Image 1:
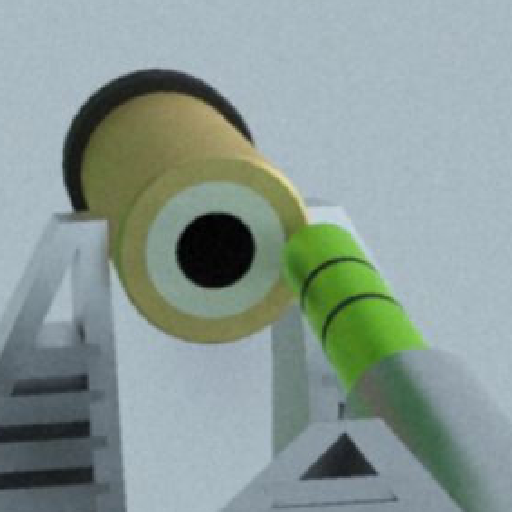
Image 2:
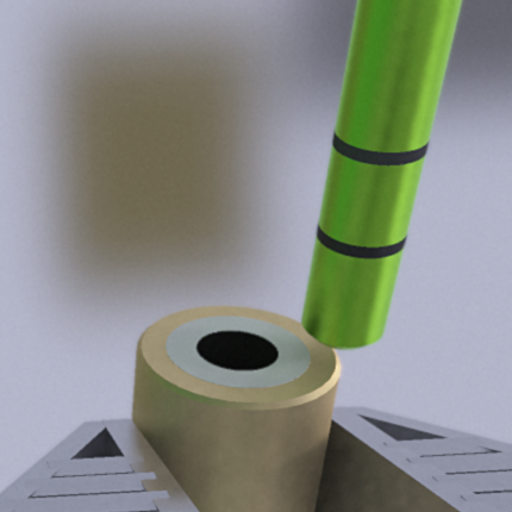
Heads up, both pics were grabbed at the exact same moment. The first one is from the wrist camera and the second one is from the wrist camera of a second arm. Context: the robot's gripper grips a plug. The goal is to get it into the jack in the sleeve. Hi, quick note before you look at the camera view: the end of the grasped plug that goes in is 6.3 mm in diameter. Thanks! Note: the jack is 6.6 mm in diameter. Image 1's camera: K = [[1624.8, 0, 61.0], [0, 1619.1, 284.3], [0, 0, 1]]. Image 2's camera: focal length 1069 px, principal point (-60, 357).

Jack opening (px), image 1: (215, 250)
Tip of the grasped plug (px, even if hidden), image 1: (318, 256)
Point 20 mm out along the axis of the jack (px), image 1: (264, 322)
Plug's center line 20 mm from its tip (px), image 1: (377, 353)
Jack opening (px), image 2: (237, 350)
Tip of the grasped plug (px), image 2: (340, 334)
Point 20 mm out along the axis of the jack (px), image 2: (267, 112)
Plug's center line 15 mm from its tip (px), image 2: (375, 164)
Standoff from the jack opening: 1.4 mm
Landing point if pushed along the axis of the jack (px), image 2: (337, 349)
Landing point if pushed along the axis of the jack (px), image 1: (314, 251)

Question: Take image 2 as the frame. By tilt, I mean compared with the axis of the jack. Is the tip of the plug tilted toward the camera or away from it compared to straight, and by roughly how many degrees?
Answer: Away from the camera, 5°

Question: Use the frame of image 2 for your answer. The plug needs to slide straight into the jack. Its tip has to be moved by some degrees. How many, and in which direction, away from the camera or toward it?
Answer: 5 degrees, toward the camera.

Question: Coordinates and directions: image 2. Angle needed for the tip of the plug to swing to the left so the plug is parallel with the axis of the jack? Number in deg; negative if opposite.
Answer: -1

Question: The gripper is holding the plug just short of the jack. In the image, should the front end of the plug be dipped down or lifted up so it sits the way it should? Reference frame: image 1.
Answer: down

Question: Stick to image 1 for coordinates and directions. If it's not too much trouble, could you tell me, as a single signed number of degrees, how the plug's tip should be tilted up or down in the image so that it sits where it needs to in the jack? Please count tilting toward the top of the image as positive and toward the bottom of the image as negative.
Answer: -5°
